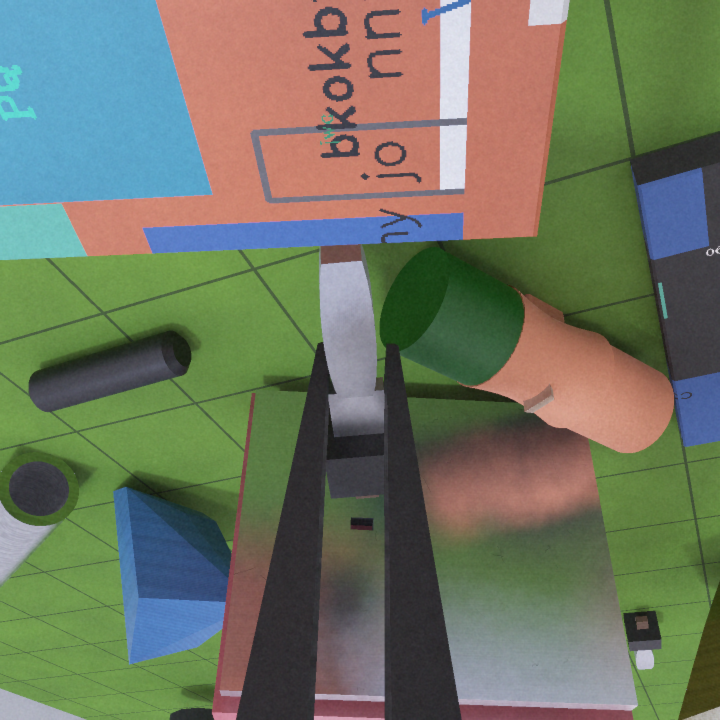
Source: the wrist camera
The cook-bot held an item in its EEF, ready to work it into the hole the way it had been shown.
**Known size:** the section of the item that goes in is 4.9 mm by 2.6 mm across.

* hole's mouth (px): (362, 523)
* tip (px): (367, 493)
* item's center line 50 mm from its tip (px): (349, 335)
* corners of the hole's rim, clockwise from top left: (350, 517), (373, 518), (373, 530), (350, 529)
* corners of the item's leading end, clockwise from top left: (355, 488), (378, 487), (378, 497), (356, 499)
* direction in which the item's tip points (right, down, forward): [0.06, 0.66, 0.75]
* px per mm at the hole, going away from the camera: 3.7
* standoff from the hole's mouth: 25.8 mm
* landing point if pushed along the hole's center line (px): (359, 543)
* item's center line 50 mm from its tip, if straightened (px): (388, 349)
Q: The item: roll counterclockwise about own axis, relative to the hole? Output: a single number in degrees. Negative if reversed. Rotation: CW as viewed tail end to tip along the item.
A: 4
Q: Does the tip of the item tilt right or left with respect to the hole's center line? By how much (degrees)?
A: right, 8°
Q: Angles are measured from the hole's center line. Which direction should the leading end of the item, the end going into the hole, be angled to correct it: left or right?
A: left
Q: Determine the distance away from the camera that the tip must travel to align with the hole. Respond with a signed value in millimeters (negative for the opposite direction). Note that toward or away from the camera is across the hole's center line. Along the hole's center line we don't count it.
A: 5.2
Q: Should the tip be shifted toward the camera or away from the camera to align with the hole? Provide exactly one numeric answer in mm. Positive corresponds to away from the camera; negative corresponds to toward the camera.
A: 5.2
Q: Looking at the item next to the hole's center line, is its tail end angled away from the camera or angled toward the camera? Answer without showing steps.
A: away
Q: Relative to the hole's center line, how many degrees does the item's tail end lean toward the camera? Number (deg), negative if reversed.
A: -3
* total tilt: 8°
